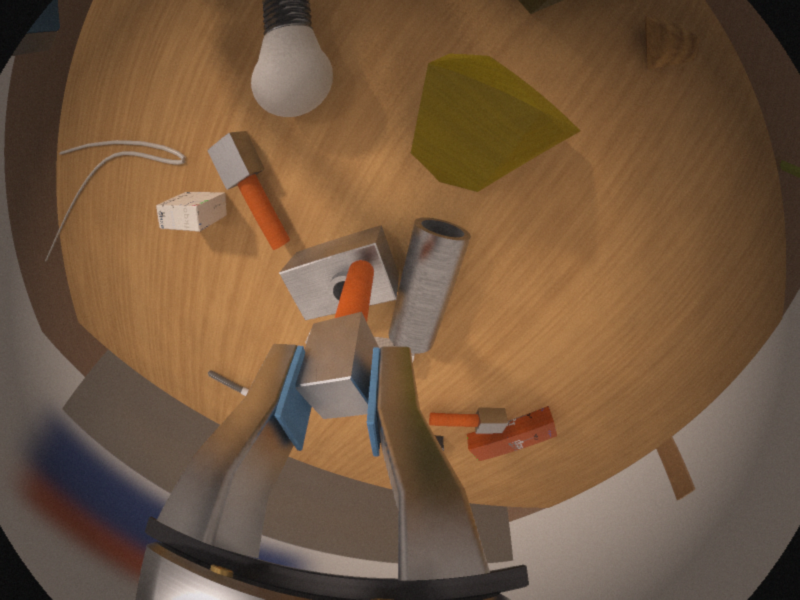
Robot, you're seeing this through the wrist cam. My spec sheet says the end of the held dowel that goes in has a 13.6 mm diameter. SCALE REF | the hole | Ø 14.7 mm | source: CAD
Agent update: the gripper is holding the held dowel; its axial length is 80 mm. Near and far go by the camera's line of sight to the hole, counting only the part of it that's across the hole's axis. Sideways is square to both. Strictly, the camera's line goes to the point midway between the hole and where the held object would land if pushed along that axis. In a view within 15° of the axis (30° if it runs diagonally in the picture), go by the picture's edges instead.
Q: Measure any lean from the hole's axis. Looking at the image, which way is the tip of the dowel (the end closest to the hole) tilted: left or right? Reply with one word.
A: left
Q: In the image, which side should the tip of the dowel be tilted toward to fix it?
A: Right
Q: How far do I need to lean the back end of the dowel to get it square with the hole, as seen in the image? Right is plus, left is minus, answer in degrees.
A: -4°
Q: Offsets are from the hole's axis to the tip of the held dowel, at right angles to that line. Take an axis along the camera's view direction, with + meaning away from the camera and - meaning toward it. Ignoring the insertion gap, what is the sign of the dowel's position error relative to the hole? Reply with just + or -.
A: -
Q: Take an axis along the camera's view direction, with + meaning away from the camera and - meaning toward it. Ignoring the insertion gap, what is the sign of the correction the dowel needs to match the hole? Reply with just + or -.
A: +
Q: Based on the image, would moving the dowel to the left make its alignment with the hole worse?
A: No
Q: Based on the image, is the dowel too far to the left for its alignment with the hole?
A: No
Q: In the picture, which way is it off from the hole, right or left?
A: right
